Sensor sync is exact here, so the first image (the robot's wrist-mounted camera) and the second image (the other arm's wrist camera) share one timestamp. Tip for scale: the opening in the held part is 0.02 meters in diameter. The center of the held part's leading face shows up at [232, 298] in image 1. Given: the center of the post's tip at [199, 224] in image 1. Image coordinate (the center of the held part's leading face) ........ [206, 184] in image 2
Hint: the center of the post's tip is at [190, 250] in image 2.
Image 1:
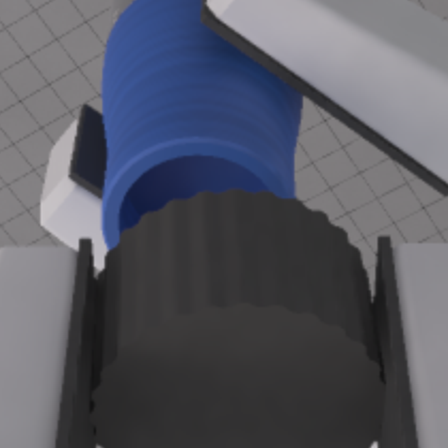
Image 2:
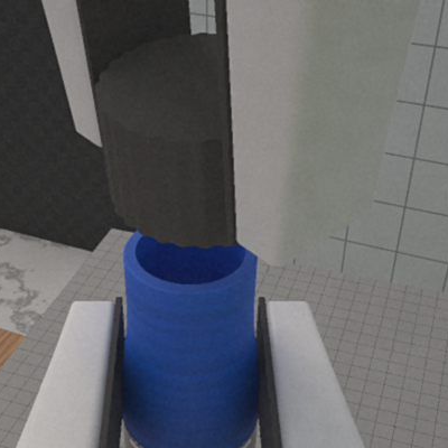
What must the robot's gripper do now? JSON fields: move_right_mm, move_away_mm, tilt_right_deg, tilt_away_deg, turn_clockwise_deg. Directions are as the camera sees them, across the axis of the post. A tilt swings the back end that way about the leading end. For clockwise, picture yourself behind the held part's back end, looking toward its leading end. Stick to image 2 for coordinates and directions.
{"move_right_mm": -2.0, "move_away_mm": 2.4, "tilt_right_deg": 3, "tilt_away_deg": 5, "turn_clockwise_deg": 0}
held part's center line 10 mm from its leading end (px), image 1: [237, 378]
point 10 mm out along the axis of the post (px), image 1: [197, 287]
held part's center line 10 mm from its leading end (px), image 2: [202, 114]
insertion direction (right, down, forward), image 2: [0.00, 0.77, 0.64]
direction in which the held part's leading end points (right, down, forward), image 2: [0.05, 0.71, 0.71]
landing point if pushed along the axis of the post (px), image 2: [204, 260]
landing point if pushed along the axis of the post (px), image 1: [232, 224]
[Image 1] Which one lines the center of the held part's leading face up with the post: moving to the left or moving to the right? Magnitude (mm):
left, 3.1 mm
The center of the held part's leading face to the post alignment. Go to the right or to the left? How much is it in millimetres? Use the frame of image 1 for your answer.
left, 3.1 mm
